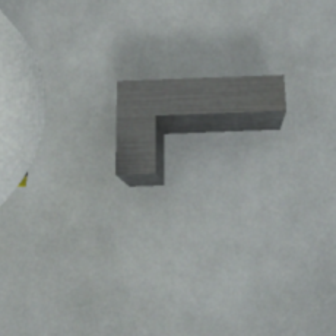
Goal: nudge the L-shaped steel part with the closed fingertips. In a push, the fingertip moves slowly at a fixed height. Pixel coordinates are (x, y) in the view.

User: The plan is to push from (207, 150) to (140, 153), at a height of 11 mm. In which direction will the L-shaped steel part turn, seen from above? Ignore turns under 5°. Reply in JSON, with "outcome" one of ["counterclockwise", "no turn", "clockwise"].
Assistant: {"outcome": "clockwise"}
